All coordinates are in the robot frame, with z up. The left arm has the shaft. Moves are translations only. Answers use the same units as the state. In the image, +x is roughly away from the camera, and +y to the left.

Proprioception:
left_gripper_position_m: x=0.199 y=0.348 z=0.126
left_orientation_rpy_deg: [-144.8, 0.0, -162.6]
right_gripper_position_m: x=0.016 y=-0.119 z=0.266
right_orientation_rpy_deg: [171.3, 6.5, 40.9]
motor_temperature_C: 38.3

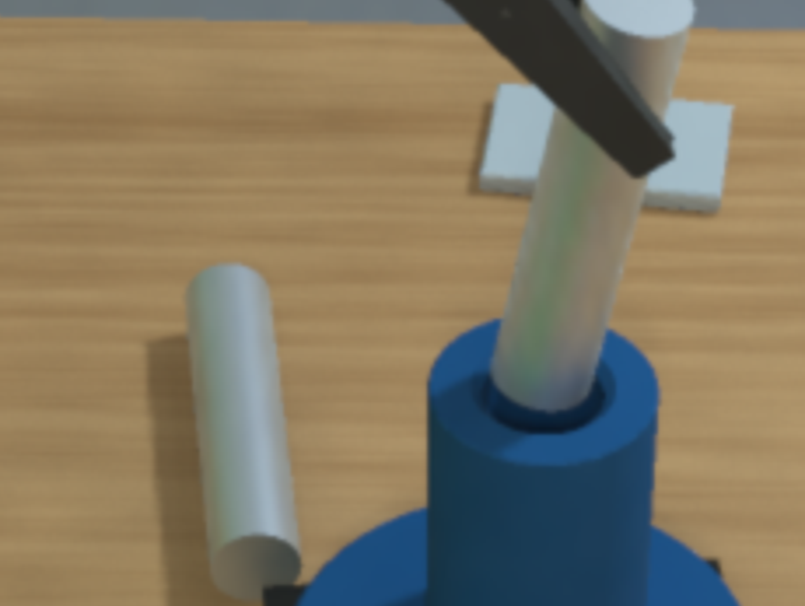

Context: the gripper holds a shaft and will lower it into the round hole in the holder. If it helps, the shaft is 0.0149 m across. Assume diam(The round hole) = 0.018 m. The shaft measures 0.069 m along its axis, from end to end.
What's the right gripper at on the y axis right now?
-0.119

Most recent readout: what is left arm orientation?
[-144.8, 0.0, -162.6]

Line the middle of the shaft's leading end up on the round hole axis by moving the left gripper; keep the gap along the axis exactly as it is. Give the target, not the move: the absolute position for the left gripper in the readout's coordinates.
x=0.198 y=0.347 z=0.126

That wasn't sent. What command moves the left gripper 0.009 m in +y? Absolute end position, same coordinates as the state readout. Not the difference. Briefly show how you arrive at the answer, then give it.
Now at x=0.199 y=0.348 z=0.126
Move by x=0.000 y=0.009 z=0.000
x: 0.199 + 0.000 = 0.199
y: 0.348 + 0.009 = 0.357
z: 0.126 + 0.000 = 0.126
Answer: x=0.199 y=0.357 z=0.126
